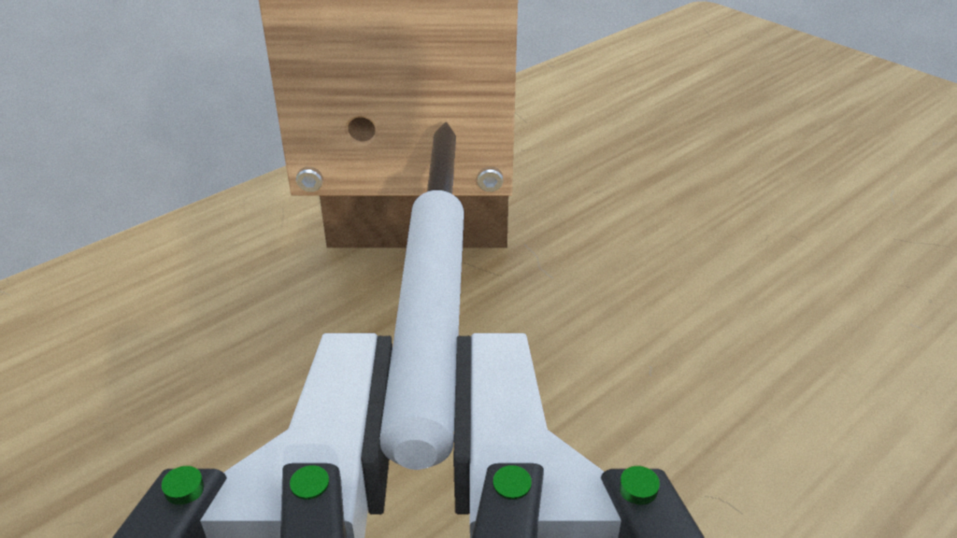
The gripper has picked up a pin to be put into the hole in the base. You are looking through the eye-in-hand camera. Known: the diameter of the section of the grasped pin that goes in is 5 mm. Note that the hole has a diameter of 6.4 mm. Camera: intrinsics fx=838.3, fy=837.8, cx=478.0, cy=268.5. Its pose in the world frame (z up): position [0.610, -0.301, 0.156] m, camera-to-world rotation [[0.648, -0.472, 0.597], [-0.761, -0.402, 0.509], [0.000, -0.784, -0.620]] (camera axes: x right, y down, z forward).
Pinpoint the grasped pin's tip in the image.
(446, 123)

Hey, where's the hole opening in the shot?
(361, 130)

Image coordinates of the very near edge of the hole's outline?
(362, 118)

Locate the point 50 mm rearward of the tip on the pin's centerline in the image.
(434, 246)

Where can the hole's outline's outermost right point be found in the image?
(375, 132)

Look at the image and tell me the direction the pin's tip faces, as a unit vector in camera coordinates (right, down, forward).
[0.01, -0.57, 0.82]

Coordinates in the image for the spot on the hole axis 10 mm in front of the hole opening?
(356, 152)

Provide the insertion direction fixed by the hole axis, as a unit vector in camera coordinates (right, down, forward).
[0.00, -0.62, 0.78]

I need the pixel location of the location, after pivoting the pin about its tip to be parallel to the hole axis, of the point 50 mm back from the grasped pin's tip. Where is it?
(438, 259)

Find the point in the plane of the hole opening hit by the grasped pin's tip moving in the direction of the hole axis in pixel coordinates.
(446, 111)

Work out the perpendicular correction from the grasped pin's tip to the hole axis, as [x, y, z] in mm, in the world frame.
[-13.0, 15.2, -5.0]

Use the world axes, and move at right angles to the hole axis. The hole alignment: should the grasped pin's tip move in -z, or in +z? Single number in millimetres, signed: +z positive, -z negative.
-5.0

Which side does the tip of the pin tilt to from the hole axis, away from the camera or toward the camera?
Away

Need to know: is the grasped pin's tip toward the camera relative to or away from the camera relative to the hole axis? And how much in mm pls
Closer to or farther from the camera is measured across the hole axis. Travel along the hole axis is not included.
Toward, 8.5 mm

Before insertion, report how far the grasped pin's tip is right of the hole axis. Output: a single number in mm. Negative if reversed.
18.8

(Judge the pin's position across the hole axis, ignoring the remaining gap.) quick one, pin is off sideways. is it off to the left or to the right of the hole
to the right

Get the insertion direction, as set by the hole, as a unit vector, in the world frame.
[0.76, 0.65, 0.00]

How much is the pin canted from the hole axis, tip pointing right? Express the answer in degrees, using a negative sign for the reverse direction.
1

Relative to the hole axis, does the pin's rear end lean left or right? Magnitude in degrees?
Left, 1°

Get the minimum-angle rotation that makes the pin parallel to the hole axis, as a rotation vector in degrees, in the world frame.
[2, -3, 1]
